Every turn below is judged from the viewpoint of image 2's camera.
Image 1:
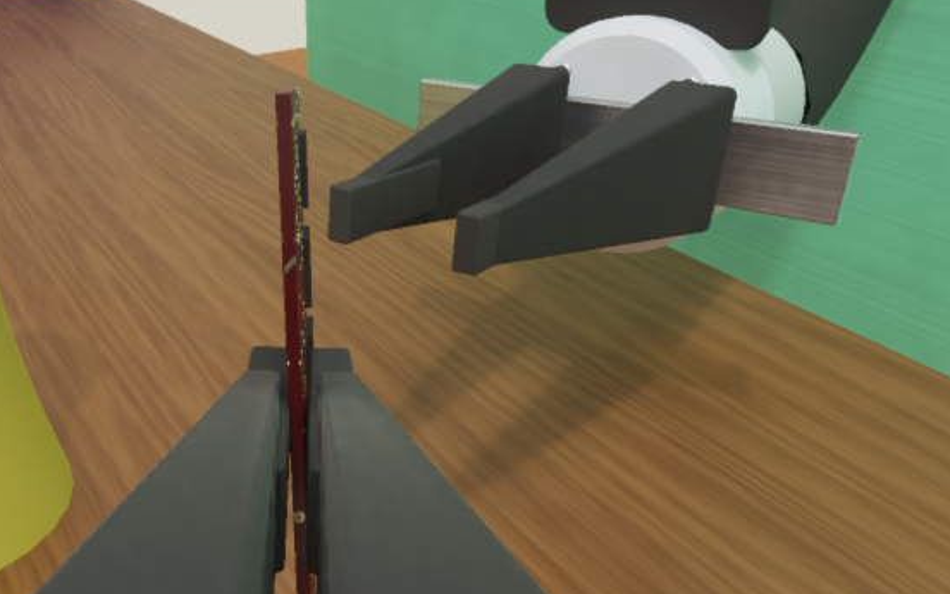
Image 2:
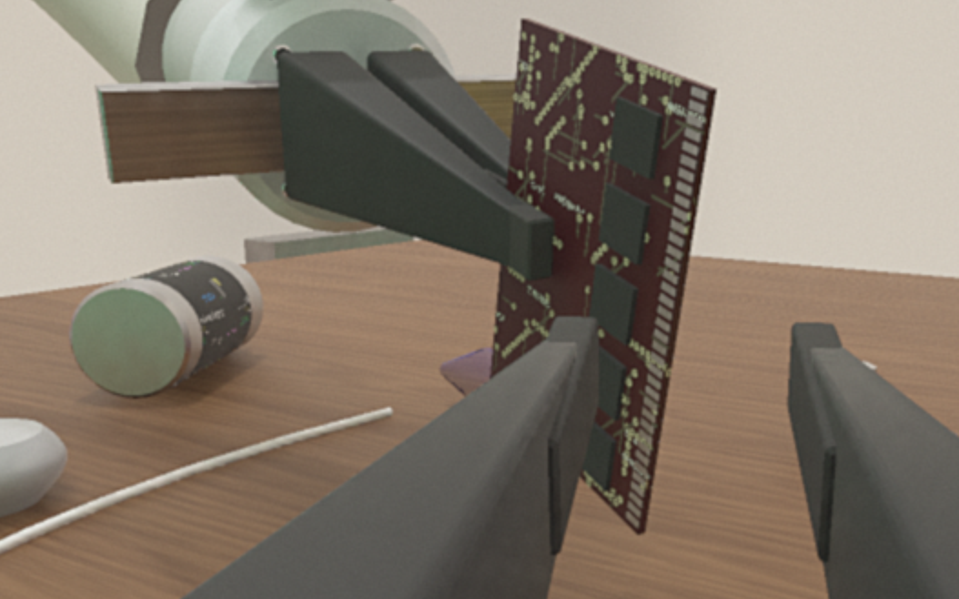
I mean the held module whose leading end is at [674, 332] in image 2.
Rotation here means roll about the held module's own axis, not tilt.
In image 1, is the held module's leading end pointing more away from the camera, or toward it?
away
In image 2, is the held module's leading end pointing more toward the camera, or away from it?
toward
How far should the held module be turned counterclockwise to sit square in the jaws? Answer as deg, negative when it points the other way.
3
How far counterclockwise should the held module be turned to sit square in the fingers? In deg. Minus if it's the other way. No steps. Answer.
3
